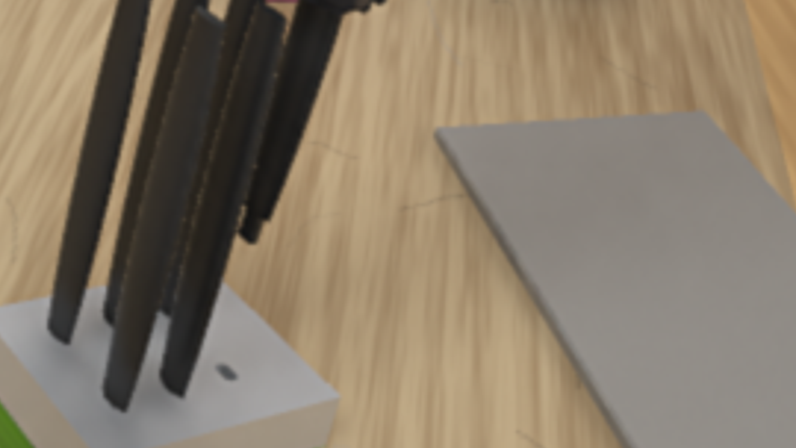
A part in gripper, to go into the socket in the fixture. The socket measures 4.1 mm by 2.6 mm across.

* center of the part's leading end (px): (247, 238)
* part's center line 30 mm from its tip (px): (302, 65)
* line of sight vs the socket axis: 55°
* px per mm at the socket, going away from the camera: 3.8
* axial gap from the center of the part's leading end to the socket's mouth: 23 mm
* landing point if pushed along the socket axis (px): (213, 358)
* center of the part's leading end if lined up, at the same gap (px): (260, 251)
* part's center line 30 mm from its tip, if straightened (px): (295, 66)

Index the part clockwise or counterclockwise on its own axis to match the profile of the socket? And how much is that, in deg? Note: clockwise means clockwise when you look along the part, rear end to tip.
Unclear from this view: probably between 25° clockwise and 26° counterclockwise. A closer look or another angle would help.

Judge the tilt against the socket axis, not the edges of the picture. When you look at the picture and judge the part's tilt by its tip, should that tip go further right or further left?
The tip should go further right.

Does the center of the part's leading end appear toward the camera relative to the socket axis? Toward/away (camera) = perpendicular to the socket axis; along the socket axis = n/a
no
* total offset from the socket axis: 4 mm
